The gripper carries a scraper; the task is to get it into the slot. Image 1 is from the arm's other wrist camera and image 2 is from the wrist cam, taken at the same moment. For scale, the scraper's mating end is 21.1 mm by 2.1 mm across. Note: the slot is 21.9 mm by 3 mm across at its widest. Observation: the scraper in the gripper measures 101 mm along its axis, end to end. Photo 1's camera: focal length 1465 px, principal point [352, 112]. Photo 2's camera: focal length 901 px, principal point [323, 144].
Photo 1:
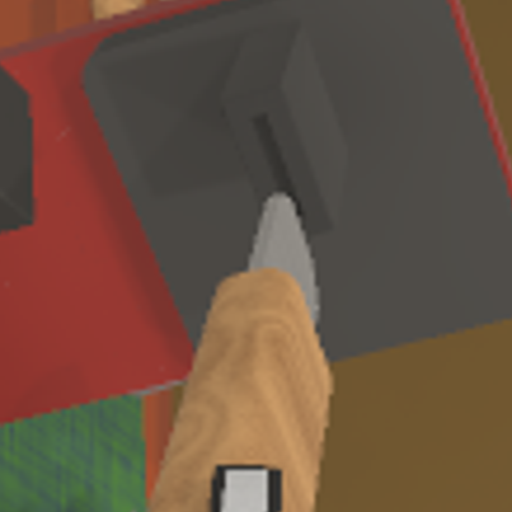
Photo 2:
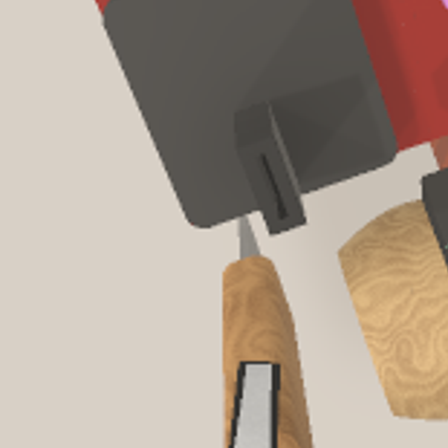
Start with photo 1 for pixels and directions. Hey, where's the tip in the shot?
[298, 229]
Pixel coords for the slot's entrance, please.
[278, 167]
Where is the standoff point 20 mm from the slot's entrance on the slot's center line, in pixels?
[264, 216]
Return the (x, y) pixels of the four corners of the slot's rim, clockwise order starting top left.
[250, 117], [265, 113], [304, 216], [290, 220]
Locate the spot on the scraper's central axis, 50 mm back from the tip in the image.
[260, 401]
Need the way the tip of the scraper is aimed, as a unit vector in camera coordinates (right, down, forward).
[0.07, -0.39, 0.92]
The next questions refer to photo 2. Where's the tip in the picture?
[253, 237]
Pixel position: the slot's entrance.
[272, 187]
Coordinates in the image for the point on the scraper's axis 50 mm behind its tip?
[261, 335]
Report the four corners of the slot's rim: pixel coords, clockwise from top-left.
[255, 157], [264, 153], [288, 216], [279, 219]
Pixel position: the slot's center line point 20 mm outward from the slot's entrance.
[276, 214]
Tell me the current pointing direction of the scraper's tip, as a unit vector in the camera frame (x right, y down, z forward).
[-0.11, -0.33, 0.94]
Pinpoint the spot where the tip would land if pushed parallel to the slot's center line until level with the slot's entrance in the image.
[249, 196]
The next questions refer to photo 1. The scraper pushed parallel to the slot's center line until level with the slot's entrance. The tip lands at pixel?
[315, 156]
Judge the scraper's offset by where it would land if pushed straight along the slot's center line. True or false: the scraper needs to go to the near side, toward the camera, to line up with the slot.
False
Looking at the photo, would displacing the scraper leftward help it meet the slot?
Yes
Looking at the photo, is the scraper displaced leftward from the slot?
No
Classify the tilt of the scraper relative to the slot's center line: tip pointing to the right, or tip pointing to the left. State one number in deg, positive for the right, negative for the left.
0
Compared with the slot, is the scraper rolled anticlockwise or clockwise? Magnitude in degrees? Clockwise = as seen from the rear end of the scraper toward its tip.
Clockwise, 2°
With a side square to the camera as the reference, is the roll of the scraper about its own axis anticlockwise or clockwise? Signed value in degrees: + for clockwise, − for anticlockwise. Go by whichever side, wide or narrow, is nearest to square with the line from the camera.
-28
